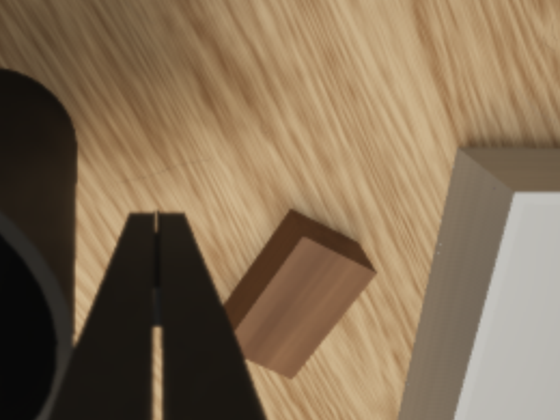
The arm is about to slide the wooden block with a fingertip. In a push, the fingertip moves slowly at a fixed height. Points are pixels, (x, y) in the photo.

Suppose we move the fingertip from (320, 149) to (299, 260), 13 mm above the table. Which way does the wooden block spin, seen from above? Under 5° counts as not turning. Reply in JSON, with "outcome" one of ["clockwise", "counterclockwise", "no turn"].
{"outcome": "no turn"}
